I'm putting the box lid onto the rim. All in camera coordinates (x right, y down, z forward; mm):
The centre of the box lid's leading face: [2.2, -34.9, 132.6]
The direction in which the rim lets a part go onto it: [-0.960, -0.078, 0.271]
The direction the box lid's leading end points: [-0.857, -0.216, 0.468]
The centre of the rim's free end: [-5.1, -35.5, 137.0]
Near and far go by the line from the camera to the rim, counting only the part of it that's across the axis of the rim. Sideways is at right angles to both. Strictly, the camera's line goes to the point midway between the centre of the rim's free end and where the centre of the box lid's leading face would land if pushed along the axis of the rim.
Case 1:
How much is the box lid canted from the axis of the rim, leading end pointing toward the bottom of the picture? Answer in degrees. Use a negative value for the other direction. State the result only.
-5
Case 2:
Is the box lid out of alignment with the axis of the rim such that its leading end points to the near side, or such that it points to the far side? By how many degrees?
far side, 14°
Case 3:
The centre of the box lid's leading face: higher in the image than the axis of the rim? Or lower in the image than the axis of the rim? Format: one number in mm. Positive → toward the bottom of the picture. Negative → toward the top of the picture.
-1
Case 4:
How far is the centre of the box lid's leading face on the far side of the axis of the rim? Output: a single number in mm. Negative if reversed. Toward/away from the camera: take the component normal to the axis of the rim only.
-2
